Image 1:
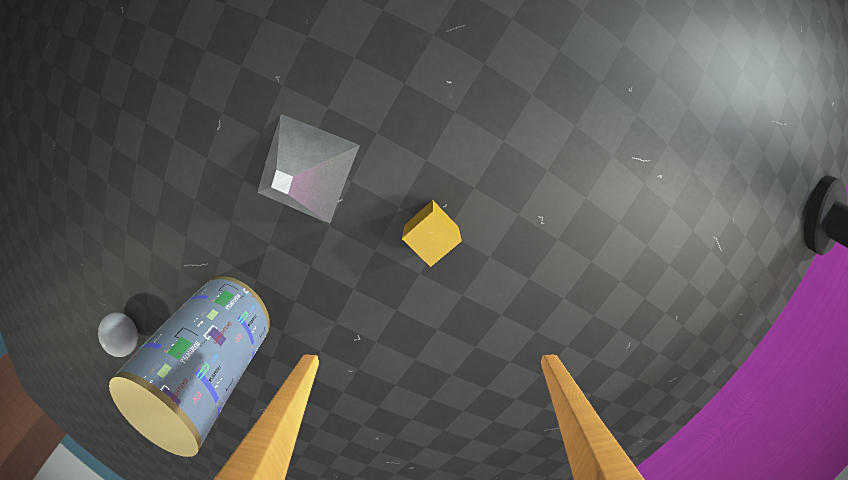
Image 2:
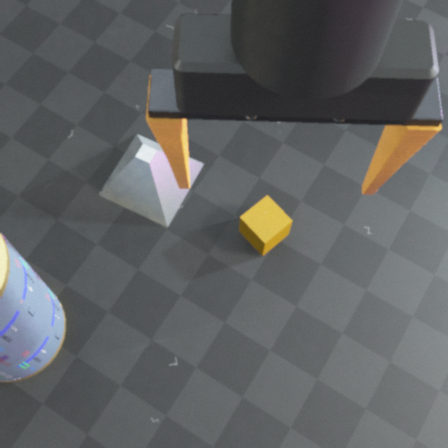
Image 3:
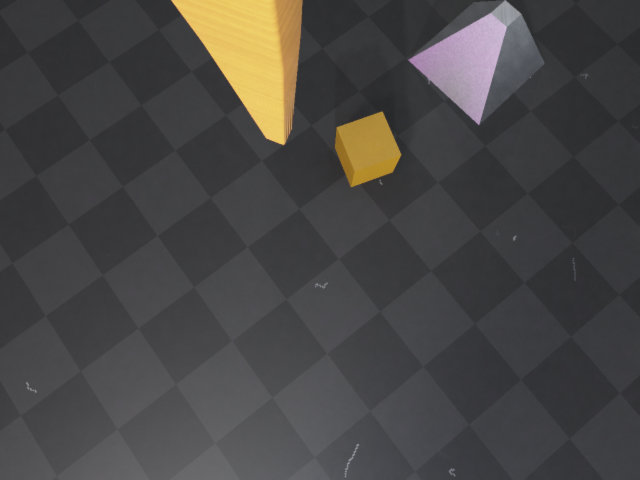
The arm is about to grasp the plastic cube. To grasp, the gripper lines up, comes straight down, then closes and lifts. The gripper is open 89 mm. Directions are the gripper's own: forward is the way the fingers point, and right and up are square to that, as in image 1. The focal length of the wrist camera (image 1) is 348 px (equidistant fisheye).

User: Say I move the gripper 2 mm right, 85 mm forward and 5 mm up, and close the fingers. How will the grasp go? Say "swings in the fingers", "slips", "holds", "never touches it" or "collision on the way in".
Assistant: slips
